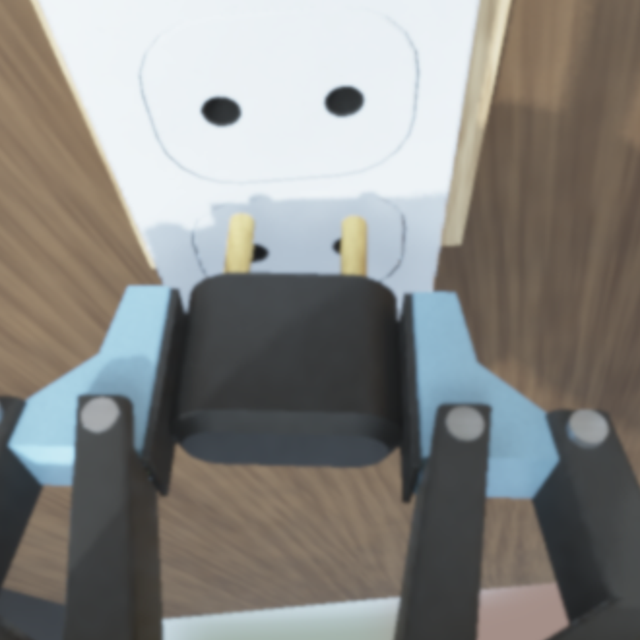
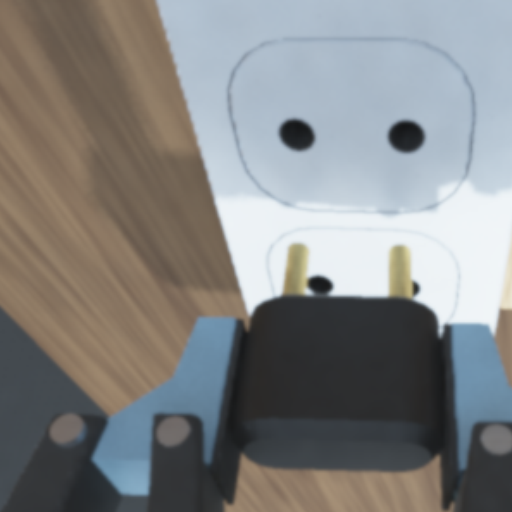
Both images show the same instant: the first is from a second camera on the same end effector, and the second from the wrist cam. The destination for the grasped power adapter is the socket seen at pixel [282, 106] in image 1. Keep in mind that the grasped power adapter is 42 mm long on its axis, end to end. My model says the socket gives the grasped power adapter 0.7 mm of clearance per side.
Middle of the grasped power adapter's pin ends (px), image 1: (298, 220)
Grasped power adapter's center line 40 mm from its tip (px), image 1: (286, 434)
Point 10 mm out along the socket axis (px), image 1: (284, 154)
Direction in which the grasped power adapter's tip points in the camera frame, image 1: [0.03, -0.83, 0.56]
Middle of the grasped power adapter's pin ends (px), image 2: (349, 249)
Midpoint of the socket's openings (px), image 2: (362, 286)
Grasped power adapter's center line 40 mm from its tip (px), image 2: (338, 441)
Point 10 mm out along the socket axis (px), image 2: (357, 321)
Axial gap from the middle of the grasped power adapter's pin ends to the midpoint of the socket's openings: 7.9 mm
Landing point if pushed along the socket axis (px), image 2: (354, 221)
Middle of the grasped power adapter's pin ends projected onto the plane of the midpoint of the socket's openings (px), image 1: (296, 185)
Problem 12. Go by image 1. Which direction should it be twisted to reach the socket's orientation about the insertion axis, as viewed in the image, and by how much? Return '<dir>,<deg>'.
counterclockwise,3
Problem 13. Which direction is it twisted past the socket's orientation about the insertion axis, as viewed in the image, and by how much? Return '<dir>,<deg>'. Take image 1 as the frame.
clockwise,3
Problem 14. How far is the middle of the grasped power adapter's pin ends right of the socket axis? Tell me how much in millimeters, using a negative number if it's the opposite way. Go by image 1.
1.7
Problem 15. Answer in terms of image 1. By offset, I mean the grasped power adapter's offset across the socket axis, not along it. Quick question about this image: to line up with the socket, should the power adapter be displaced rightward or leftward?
It should be displaced leftward.
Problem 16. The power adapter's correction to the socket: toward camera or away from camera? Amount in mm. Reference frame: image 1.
Toward camera, 18.1 mm.
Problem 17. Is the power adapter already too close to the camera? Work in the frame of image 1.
No
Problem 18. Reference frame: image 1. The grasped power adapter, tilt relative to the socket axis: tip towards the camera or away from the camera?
Away
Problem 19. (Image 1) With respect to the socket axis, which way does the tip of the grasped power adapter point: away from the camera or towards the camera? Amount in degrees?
Away, 4 deg
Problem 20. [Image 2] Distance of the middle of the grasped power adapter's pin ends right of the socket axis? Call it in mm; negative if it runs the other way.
-3.9
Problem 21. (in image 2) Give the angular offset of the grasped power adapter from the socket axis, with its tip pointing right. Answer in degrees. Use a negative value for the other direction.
-5
